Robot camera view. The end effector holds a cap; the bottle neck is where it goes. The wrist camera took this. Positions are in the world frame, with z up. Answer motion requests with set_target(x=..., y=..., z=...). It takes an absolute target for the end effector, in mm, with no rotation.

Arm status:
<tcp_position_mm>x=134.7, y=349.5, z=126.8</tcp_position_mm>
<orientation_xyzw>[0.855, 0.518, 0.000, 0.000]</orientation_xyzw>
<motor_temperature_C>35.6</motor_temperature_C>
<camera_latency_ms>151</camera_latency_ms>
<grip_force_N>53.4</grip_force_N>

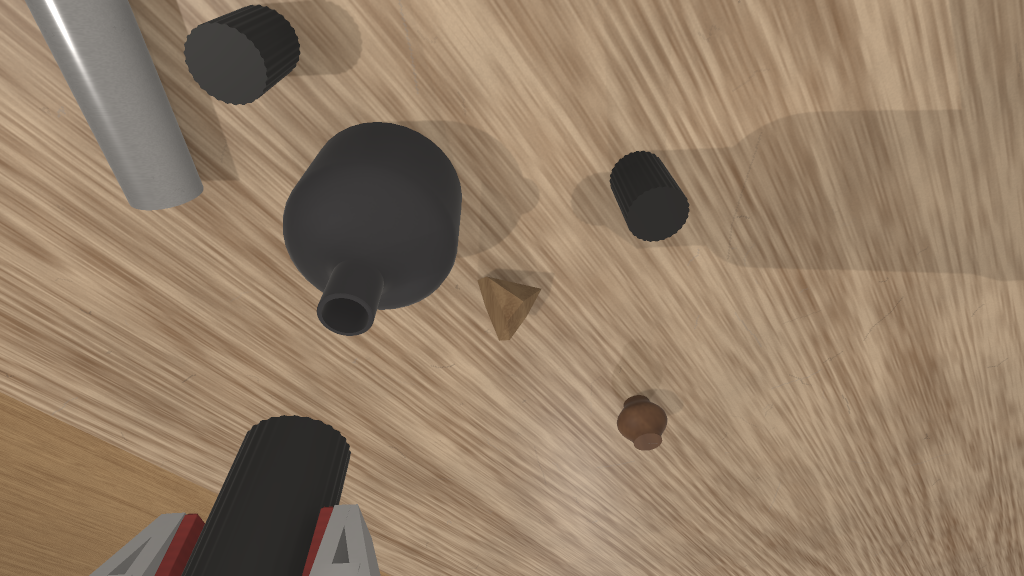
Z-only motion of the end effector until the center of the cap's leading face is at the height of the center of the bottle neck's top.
set_target(x=134.7, y=349.5, z=86.7)
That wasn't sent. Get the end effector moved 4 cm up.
set_target(x=134.7, y=349.5, z=166.8)
